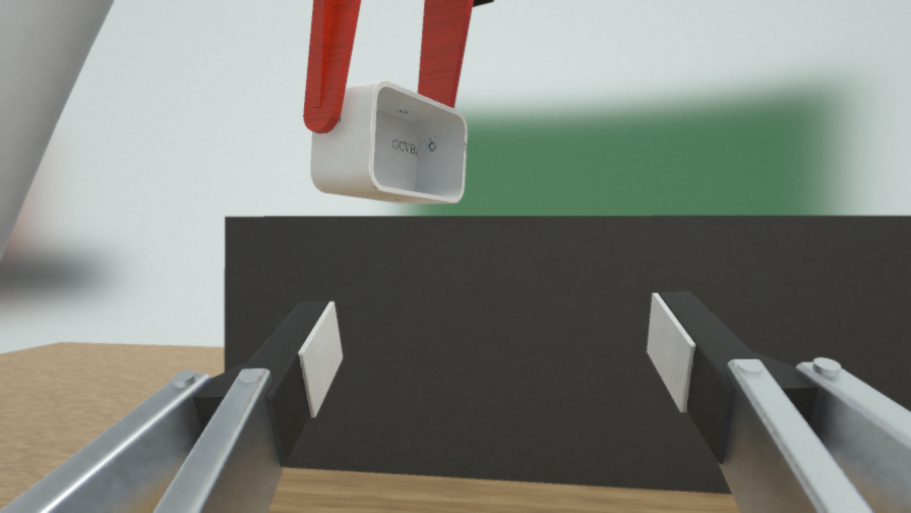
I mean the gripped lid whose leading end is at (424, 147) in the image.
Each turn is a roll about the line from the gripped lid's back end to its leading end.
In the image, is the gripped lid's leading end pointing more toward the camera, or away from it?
toward
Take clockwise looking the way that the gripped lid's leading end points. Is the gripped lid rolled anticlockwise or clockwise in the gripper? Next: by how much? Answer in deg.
clockwise, 6°
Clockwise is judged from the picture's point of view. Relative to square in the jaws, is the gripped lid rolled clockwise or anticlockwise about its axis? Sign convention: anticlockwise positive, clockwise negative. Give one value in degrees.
6
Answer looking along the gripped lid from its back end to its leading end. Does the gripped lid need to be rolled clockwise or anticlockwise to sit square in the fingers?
anticlockwise
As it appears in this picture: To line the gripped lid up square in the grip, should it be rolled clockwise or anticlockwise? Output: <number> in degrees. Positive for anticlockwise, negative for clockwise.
-6
